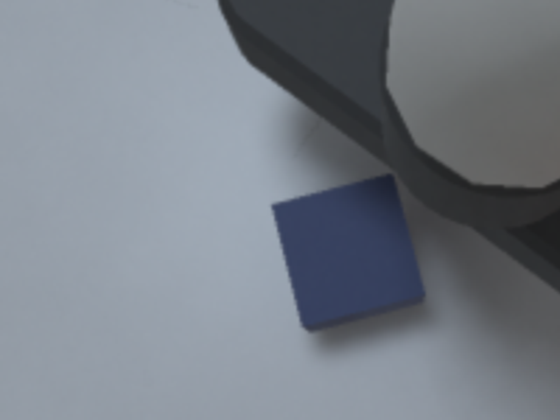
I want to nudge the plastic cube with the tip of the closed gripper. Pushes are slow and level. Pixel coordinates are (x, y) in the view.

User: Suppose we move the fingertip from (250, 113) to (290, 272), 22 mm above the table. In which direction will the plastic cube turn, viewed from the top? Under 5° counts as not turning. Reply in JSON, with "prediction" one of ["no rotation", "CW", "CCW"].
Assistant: {"prediction": "CCW"}
